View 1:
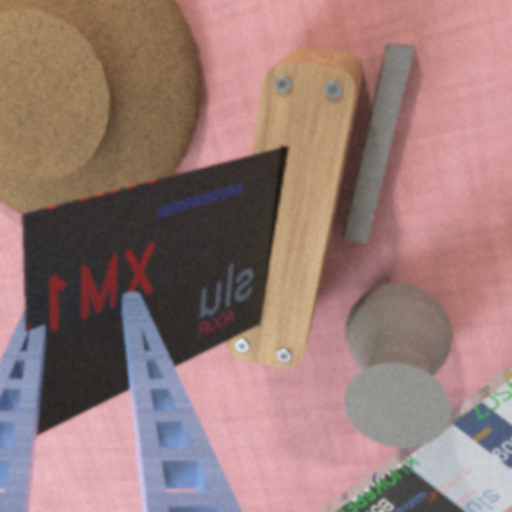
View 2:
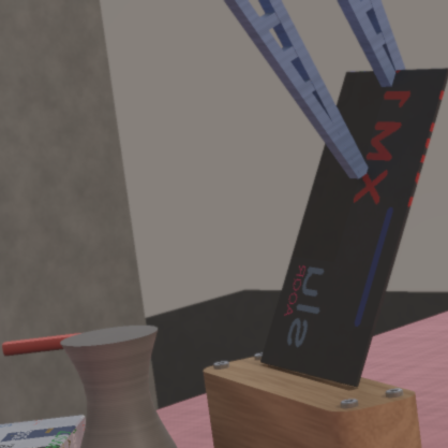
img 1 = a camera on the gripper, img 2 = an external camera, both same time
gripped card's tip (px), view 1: [269, 240]
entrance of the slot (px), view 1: [269, 240]
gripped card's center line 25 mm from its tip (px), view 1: [212, 262]
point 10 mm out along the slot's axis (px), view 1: [263, 252]
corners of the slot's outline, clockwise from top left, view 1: [280, 146], [288, 147], [259, 324], [252, 322]
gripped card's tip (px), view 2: [306, 374]
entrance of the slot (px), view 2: [306, 376]
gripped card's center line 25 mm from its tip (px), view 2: [333, 285]
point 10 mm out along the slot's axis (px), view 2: [302, 339]
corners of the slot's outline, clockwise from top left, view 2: [260, 365], [268, 363], [357, 388], [349, 390]
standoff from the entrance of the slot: 0.5 mm
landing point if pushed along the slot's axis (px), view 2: [307, 376]
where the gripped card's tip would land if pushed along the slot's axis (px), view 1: [269, 239]
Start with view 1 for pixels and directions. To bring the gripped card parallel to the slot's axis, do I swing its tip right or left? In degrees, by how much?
25° left
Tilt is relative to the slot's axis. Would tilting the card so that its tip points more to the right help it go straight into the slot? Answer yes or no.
no
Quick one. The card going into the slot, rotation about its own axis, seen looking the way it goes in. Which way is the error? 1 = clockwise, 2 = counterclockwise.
2
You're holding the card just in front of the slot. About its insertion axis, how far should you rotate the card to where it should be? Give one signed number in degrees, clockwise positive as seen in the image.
+3°
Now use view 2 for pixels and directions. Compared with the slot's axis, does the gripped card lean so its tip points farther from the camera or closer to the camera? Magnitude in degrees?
12° closer
